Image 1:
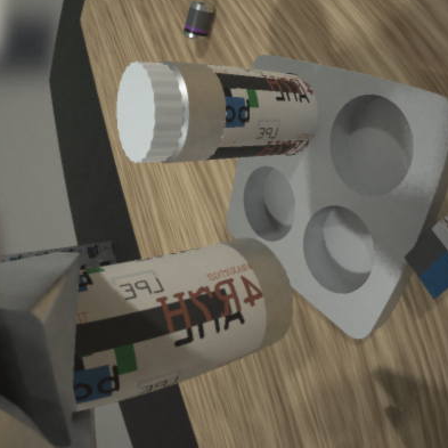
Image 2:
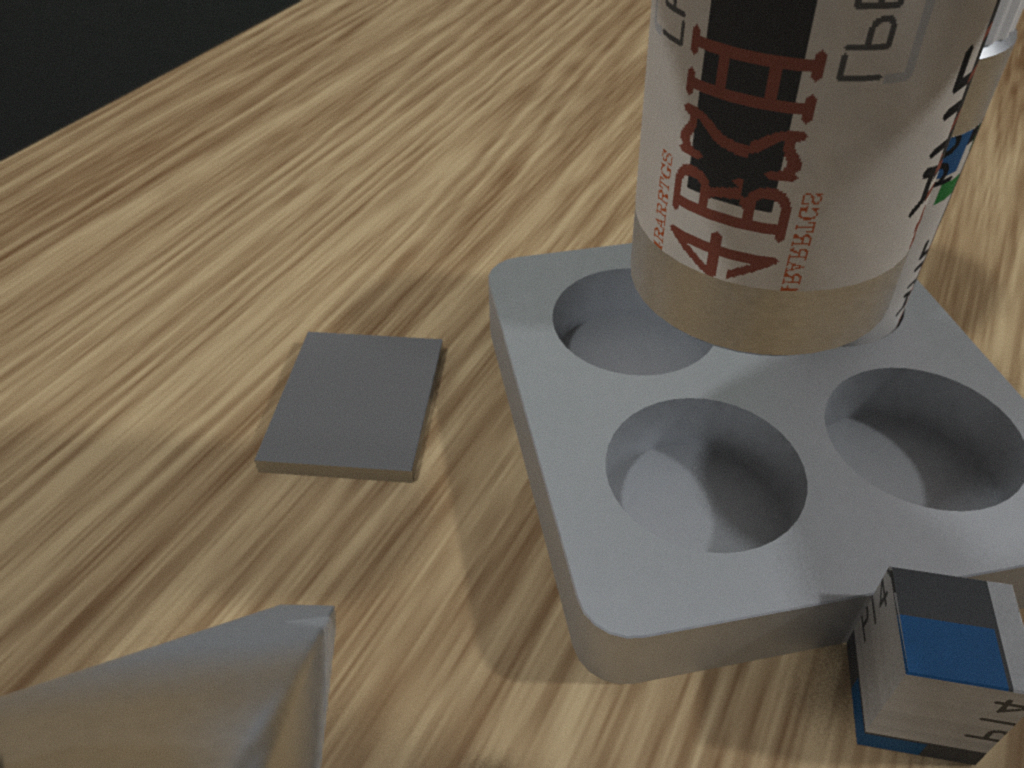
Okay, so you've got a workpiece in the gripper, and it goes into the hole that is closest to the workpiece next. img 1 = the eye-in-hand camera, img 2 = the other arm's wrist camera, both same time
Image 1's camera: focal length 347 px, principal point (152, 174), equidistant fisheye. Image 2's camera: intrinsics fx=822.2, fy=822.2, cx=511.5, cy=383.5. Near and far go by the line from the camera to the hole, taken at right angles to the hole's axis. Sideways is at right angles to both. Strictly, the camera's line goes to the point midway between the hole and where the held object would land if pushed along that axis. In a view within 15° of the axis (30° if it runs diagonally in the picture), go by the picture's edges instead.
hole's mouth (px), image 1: (336, 250)
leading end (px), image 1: (256, 291)
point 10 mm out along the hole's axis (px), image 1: (325, 255)
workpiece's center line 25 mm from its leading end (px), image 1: (205, 308)
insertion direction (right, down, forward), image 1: [0.91, -0.08, 0.42]
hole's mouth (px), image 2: (704, 468)
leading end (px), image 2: (755, 279)
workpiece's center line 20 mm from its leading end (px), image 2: (776, 183)
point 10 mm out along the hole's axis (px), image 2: (711, 441)
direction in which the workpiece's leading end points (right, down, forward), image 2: [0.03, 0.72, 0.69]
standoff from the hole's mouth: 60.2 mm
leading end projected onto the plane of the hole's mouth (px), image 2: (705, 484)
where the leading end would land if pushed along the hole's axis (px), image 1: (341, 257)

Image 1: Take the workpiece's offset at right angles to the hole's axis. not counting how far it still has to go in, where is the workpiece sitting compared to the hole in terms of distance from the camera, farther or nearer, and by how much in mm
nearer, 1.8 mm

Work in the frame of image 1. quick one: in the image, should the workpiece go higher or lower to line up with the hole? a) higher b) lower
a

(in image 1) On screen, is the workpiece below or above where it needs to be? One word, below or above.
below

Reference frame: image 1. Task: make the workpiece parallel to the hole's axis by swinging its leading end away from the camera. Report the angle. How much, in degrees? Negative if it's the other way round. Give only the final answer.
1

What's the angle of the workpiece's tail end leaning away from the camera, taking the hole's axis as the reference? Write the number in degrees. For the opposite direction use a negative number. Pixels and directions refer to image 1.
1
